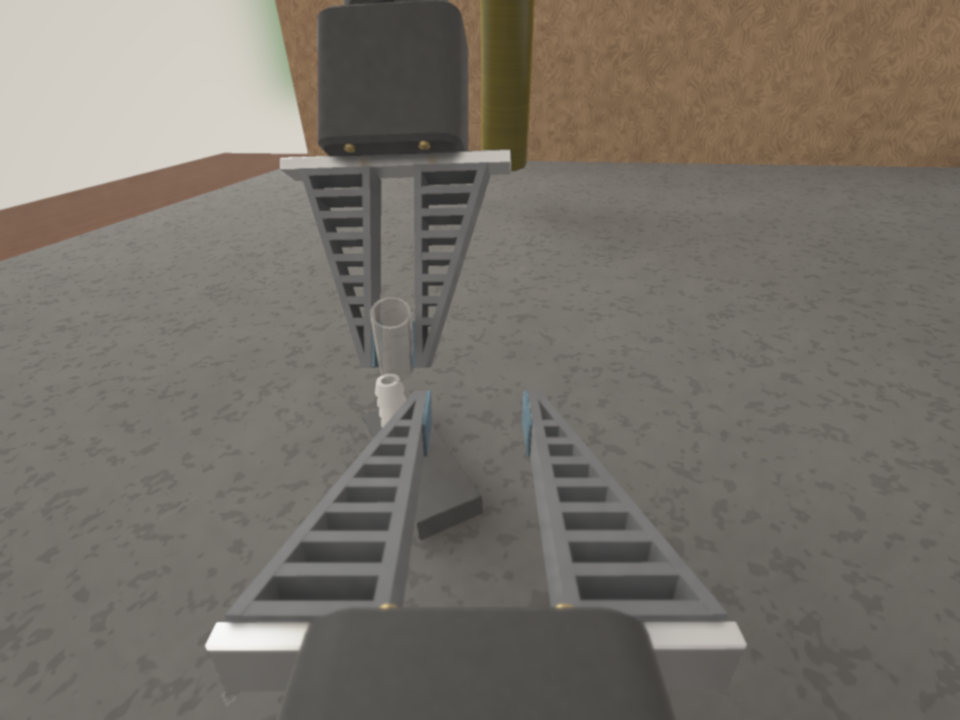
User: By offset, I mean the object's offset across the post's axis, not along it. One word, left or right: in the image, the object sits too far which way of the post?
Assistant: right
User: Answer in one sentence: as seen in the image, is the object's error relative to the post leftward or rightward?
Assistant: Its error is rightward.
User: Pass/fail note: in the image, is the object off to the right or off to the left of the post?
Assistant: Off to the right
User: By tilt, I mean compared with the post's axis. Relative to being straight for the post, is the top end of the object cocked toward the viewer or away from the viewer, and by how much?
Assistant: Toward the viewer, 25°
